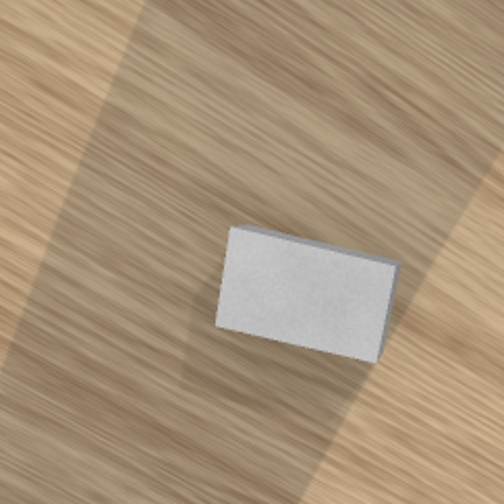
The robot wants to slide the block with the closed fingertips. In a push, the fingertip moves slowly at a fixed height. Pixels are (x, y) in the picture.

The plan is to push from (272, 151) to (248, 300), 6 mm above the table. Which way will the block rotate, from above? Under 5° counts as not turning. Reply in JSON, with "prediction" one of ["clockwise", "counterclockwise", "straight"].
{"prediction": "counterclockwise"}
